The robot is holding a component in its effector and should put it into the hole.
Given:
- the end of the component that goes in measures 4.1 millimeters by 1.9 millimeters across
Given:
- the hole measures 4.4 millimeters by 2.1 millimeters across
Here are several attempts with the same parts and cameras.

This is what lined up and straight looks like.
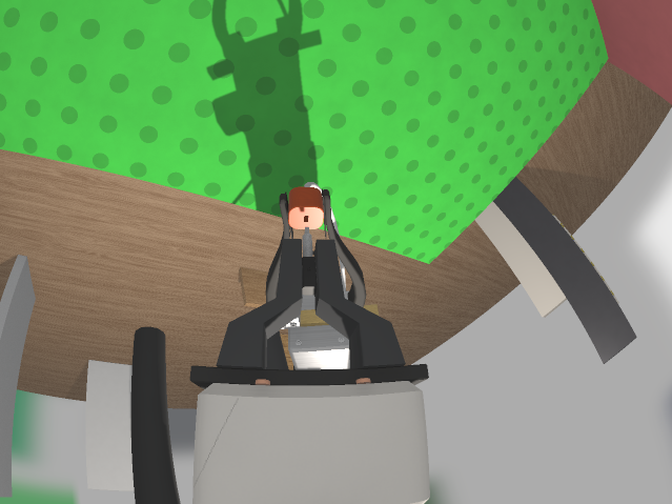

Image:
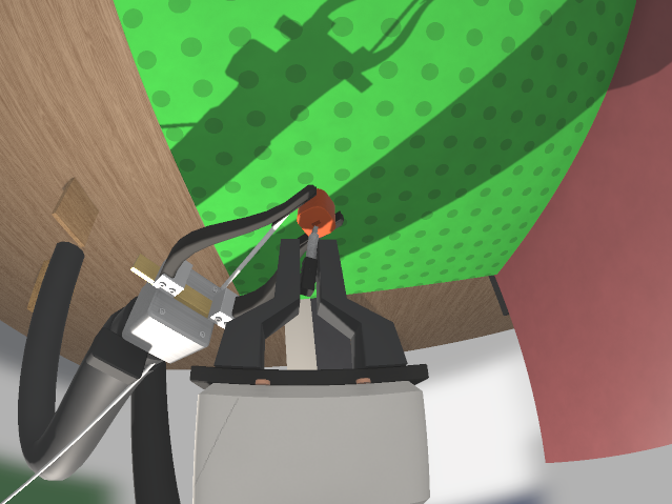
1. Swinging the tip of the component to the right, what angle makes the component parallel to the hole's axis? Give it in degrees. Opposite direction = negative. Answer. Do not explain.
-5
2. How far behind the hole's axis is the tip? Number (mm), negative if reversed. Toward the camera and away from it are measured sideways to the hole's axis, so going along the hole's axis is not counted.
2.9
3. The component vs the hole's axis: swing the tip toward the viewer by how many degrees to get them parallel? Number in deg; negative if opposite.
-8
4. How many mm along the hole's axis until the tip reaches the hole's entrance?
0.5 mm

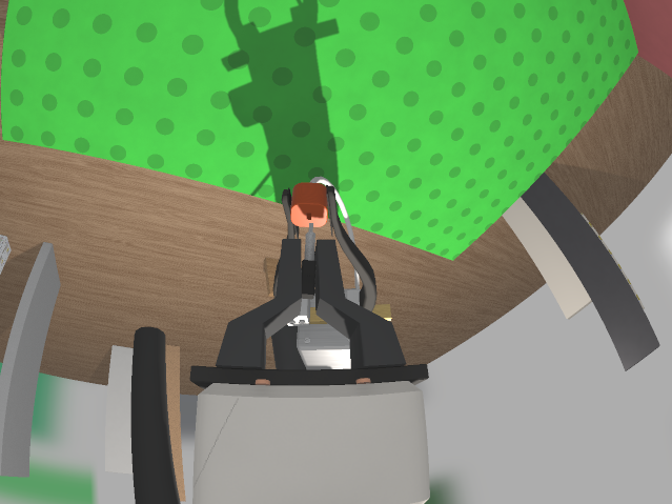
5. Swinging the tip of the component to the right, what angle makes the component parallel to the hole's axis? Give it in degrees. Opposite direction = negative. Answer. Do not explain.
0
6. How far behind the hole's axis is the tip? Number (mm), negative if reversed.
2.2
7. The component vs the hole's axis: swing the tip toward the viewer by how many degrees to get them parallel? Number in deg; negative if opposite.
-12
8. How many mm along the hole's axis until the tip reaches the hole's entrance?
3.8 mm

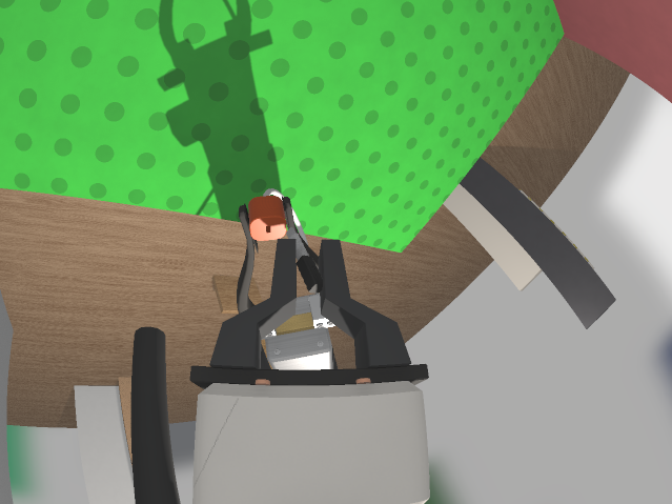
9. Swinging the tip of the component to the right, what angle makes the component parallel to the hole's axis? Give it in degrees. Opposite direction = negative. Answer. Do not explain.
11
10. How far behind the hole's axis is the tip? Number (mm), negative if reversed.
1.4
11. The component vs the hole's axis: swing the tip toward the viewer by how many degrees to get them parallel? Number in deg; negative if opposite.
-1
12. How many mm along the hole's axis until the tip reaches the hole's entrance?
1.6 mm

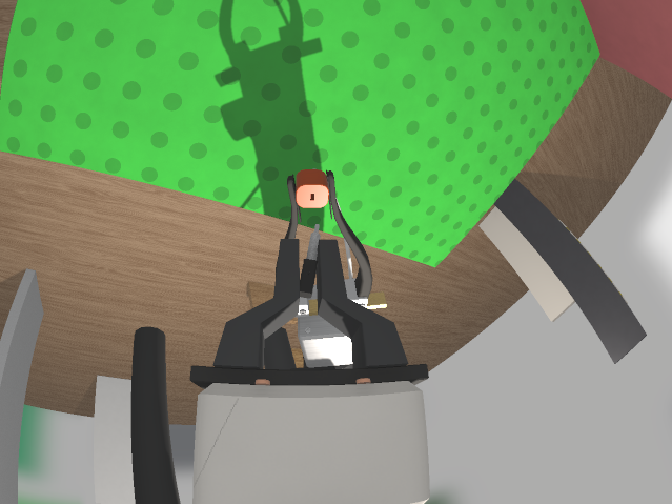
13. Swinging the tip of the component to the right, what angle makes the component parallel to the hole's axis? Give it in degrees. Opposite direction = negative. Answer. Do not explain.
-13
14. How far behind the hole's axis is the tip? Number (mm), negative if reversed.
-0.2
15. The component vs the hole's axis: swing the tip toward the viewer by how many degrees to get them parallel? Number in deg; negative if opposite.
-13
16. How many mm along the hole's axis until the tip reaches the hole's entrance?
25.0 mm

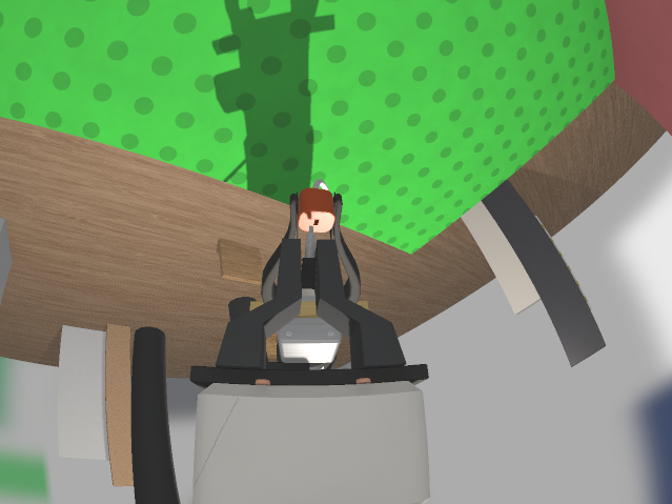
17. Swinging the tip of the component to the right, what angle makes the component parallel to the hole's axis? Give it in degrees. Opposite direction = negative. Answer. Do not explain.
-4
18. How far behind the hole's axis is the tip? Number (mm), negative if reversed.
-0.5
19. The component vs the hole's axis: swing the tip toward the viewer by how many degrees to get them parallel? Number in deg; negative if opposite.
2
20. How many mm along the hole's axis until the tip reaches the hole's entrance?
4.4 mm
